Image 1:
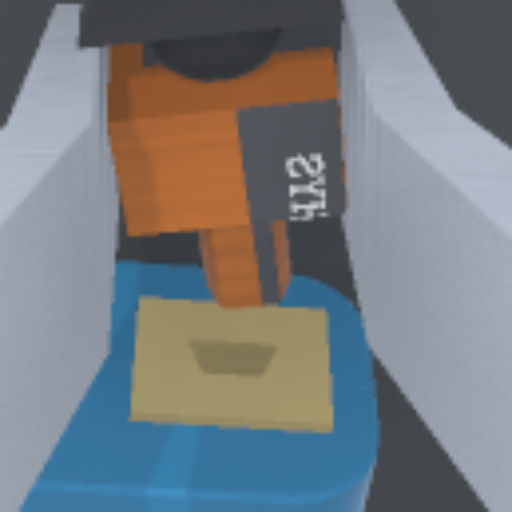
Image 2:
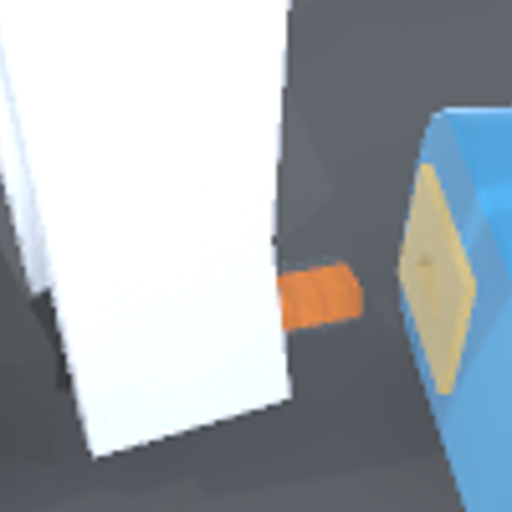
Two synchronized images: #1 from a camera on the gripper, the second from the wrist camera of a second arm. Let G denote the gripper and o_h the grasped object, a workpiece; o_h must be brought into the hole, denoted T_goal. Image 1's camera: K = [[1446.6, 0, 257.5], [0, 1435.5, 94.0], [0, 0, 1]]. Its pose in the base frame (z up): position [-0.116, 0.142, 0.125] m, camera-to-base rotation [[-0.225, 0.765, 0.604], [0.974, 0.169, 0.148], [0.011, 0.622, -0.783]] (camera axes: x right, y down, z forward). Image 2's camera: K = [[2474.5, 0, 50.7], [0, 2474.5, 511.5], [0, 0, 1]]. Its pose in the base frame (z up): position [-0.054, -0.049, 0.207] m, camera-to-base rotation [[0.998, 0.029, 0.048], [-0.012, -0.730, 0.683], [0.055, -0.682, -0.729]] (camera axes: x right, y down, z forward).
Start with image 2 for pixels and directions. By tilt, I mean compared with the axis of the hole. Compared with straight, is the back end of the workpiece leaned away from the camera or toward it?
Toward the camera
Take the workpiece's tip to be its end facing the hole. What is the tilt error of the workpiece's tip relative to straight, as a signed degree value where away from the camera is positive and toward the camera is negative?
+8°
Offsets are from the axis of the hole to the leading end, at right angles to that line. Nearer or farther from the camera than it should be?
farther
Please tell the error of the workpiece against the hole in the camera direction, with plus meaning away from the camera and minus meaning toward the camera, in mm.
+1.3 mm
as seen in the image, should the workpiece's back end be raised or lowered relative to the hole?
it should be raised.
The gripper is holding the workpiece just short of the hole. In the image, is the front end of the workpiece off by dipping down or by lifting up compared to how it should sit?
up
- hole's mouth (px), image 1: (232,358)
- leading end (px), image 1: (250,293)
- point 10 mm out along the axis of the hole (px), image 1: (242,295)
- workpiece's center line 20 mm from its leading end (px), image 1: (231,151)
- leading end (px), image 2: (347,283)
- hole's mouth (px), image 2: (429,279)
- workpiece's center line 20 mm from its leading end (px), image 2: (187,315)
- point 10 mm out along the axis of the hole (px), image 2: (345,282)
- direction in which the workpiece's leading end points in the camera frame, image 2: [0.95, -0.20, 0.25]
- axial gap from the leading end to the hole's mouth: 9.4 mm
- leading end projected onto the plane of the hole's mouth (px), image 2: (426,280)
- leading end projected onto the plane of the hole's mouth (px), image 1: (241,352)
